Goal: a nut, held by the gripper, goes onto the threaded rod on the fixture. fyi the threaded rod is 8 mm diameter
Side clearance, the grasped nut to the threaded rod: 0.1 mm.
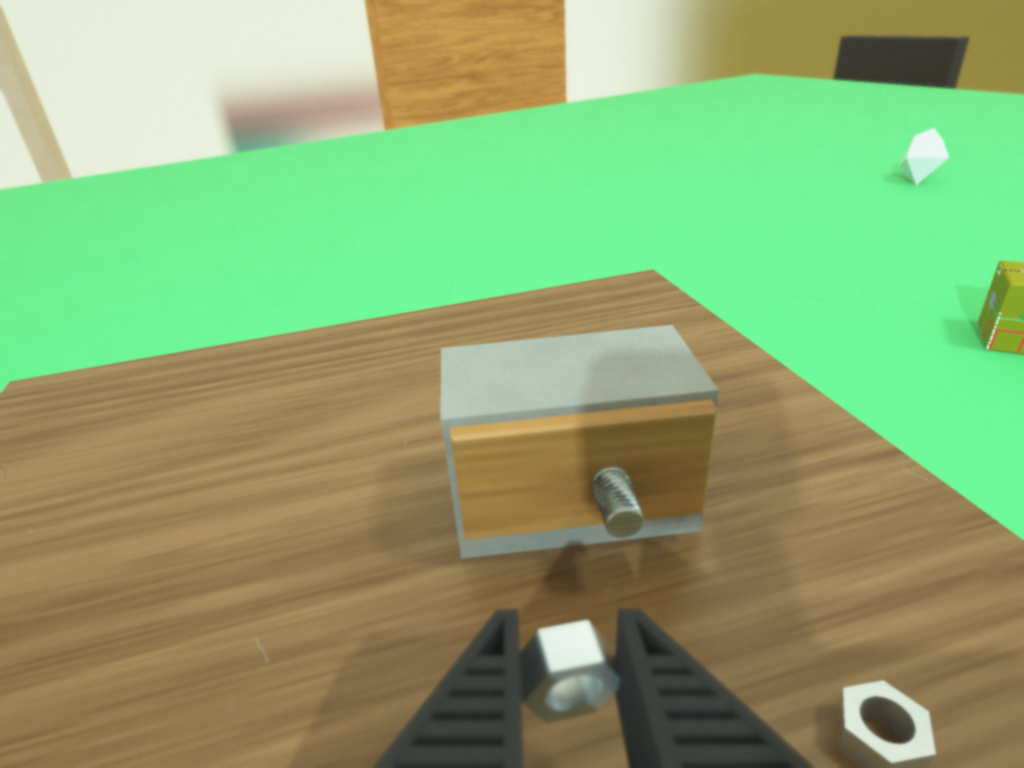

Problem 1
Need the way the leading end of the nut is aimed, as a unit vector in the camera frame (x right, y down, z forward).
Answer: [-0.21, -0.55, 0.81]
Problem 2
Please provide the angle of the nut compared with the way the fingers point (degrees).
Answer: 19
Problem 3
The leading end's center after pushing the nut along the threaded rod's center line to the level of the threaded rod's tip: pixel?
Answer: [534, 506]
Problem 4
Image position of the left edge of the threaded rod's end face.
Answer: [606, 529]
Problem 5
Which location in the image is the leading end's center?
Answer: [560, 650]
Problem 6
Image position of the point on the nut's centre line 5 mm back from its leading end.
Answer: [570, 681]
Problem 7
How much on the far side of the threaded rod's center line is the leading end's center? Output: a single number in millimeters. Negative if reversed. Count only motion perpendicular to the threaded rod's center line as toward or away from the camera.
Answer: -10.4
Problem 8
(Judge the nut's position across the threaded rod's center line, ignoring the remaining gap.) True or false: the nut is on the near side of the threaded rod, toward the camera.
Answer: True
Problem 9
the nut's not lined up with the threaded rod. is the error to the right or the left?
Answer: to the left
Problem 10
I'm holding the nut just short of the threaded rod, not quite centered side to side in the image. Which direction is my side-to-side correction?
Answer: Rightward.
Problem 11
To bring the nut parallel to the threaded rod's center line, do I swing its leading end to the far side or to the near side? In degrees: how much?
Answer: 4° to the far side
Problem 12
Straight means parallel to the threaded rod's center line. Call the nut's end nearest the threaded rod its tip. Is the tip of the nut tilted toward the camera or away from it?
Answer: toward
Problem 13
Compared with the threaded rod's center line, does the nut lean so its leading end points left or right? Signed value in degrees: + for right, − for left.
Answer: -6
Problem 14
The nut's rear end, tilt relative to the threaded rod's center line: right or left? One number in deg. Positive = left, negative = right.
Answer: -6
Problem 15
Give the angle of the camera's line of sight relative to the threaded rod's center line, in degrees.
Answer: 46
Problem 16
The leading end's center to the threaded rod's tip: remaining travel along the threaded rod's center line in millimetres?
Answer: 31.3 mm
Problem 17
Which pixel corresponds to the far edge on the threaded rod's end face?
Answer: [627, 537]
